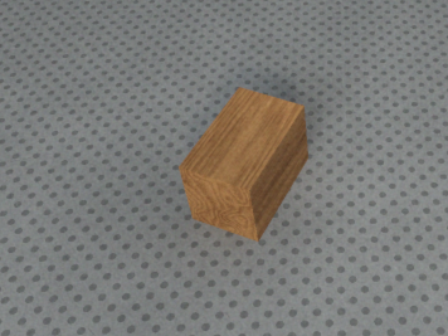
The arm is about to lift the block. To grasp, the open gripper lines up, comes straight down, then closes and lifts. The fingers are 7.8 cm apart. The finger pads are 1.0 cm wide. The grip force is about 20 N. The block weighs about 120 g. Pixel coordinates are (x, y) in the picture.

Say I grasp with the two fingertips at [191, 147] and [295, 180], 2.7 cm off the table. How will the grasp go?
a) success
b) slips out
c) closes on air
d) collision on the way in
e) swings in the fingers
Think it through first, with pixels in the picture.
Way in: clear.
The fingers overlap it by 2.6 cm from their tips.
Width at the pads: 4.8 cm
Once gripped, the pads press on it head-on.
Weight: about 120 g
Center of mass: [248, 162], 0.4 cm horizontally from the middle of where it's gripped
The pads can hold that.
Answer: a
